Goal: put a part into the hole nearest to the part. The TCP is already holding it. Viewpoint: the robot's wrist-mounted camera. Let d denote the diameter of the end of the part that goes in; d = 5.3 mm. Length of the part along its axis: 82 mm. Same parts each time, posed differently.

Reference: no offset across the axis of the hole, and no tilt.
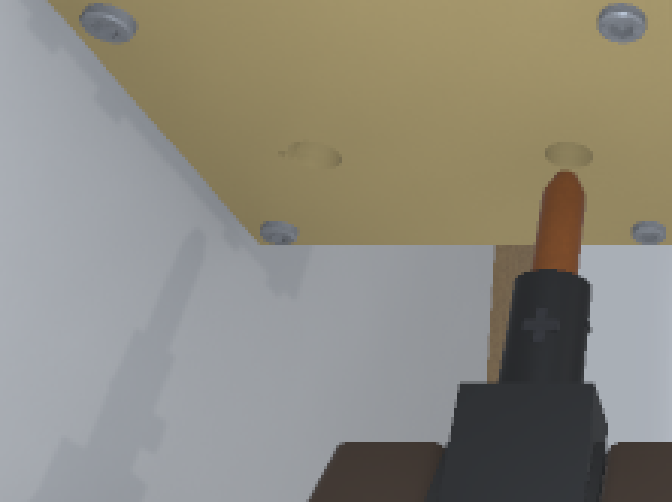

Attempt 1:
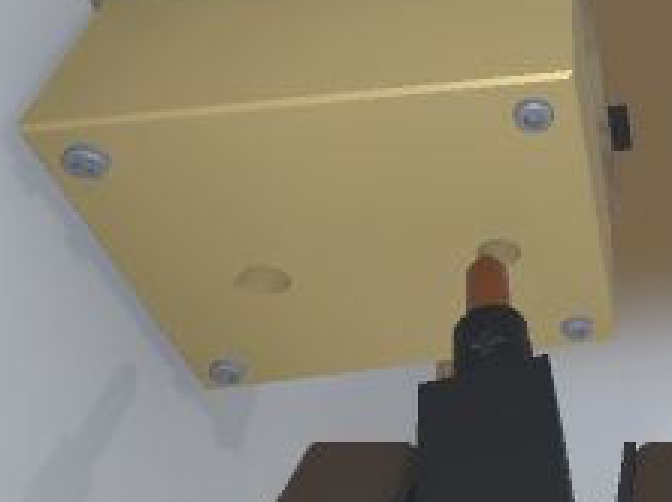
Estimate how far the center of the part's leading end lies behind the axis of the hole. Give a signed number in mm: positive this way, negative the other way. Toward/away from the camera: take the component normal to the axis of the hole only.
-3.5
